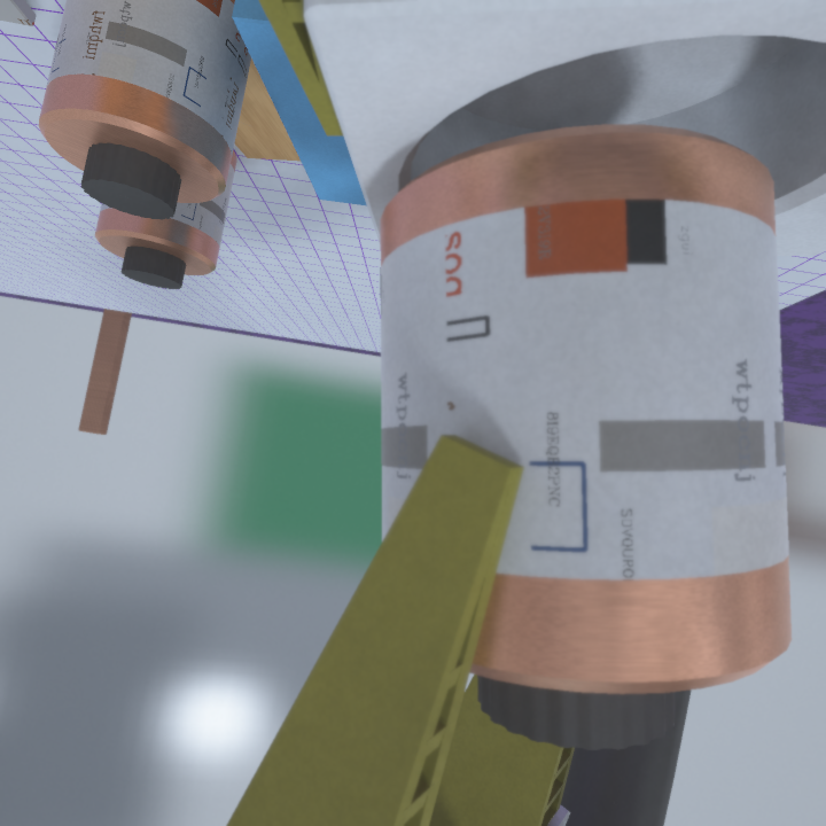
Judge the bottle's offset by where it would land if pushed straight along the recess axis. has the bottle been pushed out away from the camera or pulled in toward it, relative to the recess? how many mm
pulled in toward the camera, 2.9 mm
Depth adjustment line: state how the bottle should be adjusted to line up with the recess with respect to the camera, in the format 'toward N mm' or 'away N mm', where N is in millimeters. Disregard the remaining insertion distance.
away 2.9 mm
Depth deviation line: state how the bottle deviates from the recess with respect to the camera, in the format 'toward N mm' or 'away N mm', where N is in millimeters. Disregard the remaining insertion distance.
toward 2.9 mm
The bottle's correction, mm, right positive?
8.9 mm
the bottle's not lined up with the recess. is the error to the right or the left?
to the left
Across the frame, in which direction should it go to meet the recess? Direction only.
right
